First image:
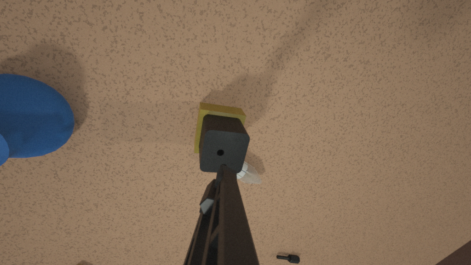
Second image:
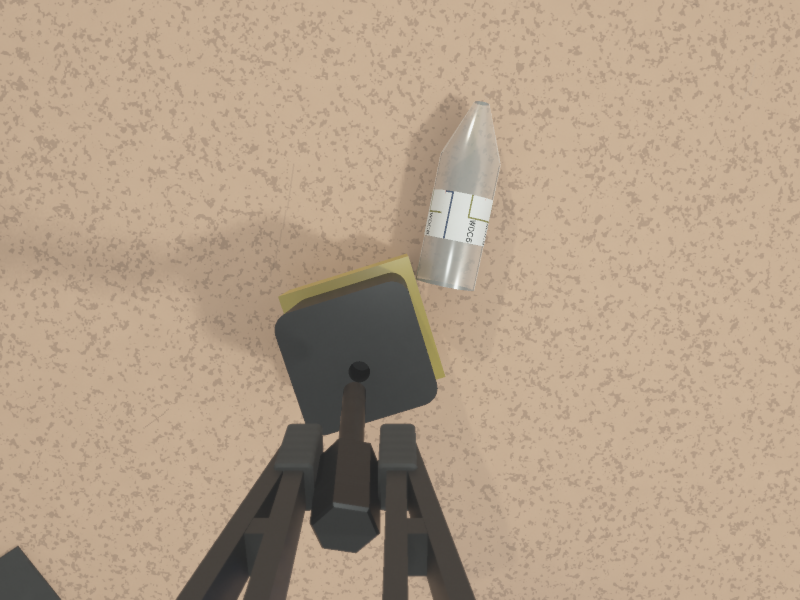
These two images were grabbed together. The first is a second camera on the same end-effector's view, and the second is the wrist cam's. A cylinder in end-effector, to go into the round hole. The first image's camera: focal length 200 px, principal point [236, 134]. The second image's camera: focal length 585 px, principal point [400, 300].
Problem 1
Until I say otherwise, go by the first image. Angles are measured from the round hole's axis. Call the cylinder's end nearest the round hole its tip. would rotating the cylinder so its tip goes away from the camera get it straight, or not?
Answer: no
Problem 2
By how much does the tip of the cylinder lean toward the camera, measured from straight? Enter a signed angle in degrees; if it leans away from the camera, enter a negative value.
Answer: -11°
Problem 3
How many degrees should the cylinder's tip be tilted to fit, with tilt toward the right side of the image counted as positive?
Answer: -15°
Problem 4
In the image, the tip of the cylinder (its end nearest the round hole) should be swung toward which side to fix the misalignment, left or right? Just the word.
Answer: left
